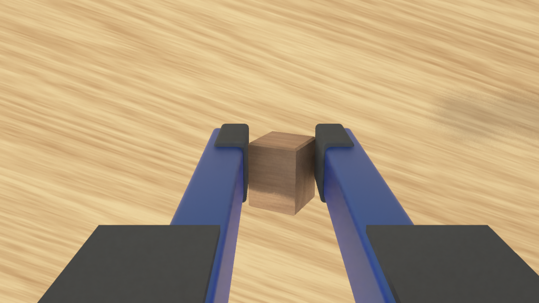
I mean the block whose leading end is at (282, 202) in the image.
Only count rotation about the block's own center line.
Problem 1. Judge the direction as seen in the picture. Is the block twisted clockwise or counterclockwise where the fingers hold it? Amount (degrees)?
clockwise, 27°

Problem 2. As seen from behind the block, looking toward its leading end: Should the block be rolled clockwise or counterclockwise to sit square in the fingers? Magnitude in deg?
counterclockwise, 27°

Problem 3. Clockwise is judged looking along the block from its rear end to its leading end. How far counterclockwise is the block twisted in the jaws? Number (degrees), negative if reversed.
-27
